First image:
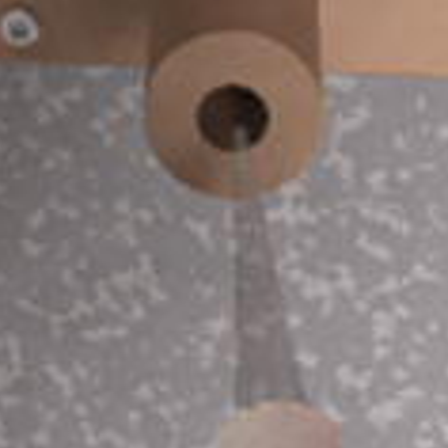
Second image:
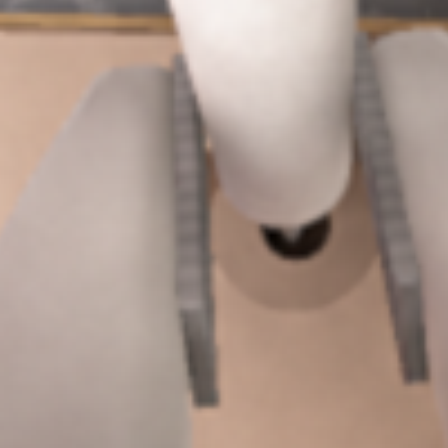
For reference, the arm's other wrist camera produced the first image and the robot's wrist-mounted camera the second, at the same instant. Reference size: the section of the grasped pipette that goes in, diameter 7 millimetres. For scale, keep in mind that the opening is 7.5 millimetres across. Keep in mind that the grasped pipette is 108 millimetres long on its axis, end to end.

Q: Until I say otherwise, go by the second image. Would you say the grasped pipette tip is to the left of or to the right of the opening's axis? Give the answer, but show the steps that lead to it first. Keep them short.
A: Tip at (292, 233), opening at (295, 226)
Gap along the axis ≈ 3.2 mm
Pushed straight in, it lands at (289, 229)
Its miss has a component of 6.4 px left
Scale that way ≈ 9.39 px/mm
Offset = 6.4 / 9.39 = 0.7 mm
Answer: Left
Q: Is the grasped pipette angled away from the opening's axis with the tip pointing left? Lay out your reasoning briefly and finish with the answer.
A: Tip at (292, 233)
50 mm back along its center line: (279, 125)
If it were straight, that would be at (346, 311)
The difference has a component of 66.5 px left
At about 12.33 px/mm, that's 66.5 / 12.33 = 5.4 mm
Its rear end leans asin(5.4 / 50) = 6° that way, so its tip points right
Answer: No
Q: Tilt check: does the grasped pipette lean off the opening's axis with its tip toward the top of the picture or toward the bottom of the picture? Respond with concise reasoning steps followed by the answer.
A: Tip at (292, 233)
50 mm back along its center line: (279, 125)
If it were straight, that would be at (346, 311)
The difference has a component of 183.0 px toward the top of the picture
At about 12.29 px/mm, that's 183.0 / 12.29 = 14.9 mm
Its rear end leans asin(14.9 / 50) = 17° that way, so its tip points toward the bottom of the picture
Answer: Down
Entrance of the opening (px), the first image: (232, 118)
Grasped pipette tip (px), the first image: (239, 132)
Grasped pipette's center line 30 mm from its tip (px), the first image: (269, 385)
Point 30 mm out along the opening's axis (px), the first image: (229, 298)
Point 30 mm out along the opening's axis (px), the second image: (325, 266)
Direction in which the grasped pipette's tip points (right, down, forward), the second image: [0.07, 0.14, 0.99]
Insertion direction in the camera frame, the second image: [-0.03, -0.16, 0.99]
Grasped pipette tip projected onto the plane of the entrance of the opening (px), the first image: (239, 115)
